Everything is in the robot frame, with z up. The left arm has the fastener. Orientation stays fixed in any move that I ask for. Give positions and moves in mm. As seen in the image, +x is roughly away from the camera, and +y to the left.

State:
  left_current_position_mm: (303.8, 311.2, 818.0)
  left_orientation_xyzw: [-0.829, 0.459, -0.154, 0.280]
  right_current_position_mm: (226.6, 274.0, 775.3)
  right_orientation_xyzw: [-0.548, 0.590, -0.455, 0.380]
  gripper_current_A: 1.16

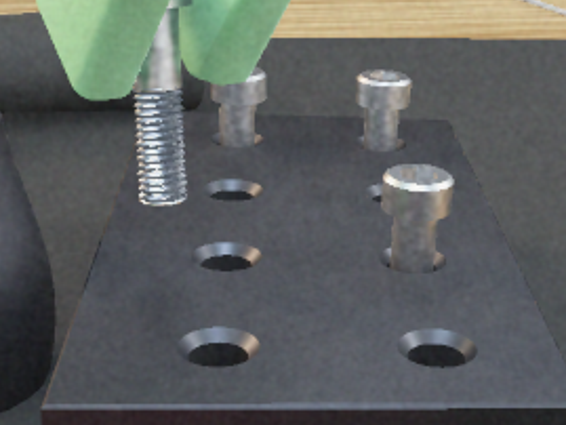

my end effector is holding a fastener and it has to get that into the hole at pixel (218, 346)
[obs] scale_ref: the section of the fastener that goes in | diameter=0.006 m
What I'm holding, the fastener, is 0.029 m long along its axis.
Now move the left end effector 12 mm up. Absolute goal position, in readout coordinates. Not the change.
(303.8, 311.2, 830.0)
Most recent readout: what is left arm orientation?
[-0.829, 0.459, -0.154, 0.280]
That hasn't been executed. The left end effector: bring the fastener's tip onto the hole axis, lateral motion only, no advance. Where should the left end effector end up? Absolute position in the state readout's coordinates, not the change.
(282.8, 303.4, 818.0)
